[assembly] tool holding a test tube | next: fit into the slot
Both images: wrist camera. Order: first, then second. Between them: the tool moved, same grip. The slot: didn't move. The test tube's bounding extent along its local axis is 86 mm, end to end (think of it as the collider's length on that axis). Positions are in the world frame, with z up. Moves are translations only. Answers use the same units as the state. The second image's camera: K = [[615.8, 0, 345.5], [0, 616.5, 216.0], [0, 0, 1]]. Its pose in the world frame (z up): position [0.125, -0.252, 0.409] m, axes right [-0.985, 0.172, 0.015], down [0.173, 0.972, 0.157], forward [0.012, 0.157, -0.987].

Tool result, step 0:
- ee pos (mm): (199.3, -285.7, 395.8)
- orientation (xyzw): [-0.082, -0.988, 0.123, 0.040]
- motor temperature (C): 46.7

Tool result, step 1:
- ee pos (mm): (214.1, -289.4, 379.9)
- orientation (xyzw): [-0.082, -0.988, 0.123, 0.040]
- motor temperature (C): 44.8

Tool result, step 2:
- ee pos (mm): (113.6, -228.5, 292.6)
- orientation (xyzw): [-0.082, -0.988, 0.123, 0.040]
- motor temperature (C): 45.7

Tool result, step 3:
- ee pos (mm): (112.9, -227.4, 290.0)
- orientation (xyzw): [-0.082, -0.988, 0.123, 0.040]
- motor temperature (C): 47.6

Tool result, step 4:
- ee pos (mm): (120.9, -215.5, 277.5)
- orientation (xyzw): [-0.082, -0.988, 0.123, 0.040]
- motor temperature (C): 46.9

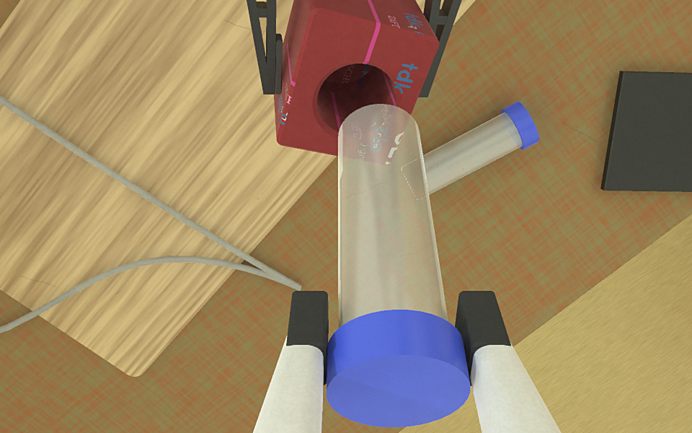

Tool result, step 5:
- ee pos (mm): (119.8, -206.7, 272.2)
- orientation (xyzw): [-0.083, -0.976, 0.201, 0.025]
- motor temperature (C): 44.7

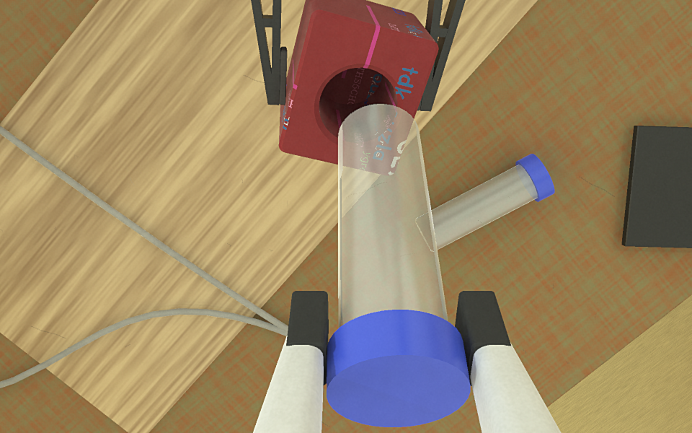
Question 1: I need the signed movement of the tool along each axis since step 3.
(6.9, 20.7, -17.8)

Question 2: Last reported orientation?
[-0.083, -0.976, 0.201, 0.025]

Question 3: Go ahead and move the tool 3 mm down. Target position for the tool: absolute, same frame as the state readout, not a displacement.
(119.8, -206.7, 269.2)
